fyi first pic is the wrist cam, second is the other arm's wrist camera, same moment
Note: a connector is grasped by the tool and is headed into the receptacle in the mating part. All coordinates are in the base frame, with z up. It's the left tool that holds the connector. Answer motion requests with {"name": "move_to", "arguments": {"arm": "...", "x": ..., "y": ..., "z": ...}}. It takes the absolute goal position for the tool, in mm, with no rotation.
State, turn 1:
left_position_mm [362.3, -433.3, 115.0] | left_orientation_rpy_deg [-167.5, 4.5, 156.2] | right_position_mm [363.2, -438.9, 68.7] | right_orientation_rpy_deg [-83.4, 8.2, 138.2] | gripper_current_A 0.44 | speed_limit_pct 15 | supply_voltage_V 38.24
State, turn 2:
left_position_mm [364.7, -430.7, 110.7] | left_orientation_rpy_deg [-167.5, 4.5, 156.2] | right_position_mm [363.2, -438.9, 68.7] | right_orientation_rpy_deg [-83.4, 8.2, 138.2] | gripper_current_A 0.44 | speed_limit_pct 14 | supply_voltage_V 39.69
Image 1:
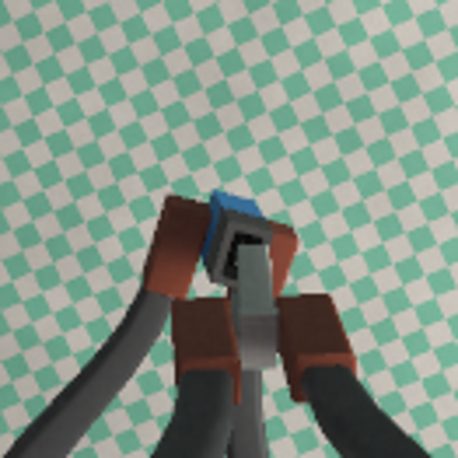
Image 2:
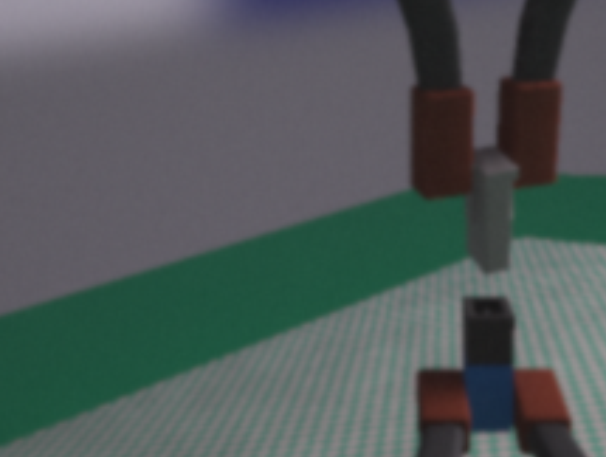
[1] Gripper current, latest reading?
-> 0.44 A
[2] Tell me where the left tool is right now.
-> [364.7, -430.7, 110.7]
